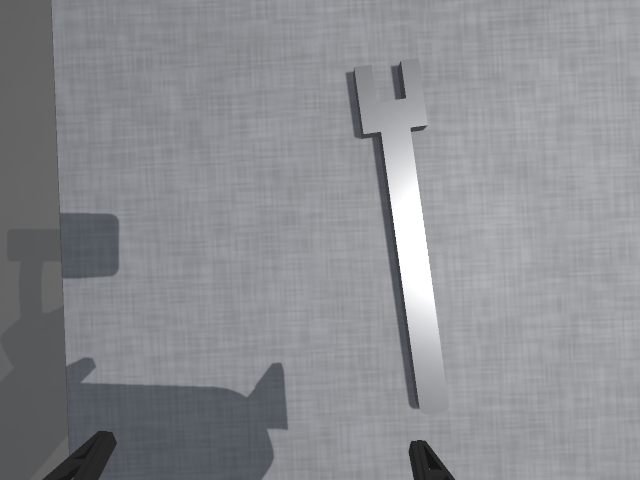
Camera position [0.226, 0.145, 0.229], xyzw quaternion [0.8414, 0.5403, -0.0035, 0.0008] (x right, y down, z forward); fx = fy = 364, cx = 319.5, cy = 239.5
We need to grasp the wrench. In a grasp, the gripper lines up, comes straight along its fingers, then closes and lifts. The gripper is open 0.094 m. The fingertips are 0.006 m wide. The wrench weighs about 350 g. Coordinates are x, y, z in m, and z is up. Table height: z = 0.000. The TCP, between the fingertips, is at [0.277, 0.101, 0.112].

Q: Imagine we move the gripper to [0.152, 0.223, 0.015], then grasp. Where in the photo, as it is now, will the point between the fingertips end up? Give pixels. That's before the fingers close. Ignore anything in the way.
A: [391, 69]

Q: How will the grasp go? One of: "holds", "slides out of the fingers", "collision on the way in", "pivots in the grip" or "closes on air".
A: closes on air

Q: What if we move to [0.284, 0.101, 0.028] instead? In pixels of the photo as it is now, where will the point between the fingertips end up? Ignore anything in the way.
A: [292, 368]

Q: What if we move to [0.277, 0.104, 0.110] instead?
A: [272, 433]

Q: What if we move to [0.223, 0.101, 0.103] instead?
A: [202, 285]

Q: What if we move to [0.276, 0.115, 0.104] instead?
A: [304, 409]

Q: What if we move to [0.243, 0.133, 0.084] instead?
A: [312, 291]

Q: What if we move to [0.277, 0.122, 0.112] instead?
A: [322, 413]

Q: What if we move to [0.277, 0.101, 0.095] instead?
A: [269, 415]

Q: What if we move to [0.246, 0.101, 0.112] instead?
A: [221, 352]
